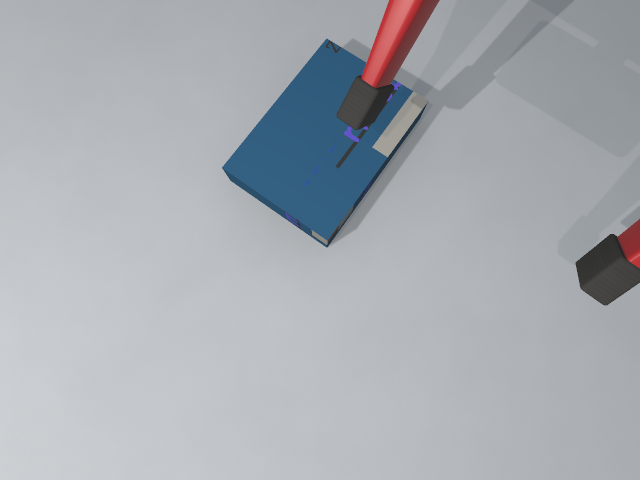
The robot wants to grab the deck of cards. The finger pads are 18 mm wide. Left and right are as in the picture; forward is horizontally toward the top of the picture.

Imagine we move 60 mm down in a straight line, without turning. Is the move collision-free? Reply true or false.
false
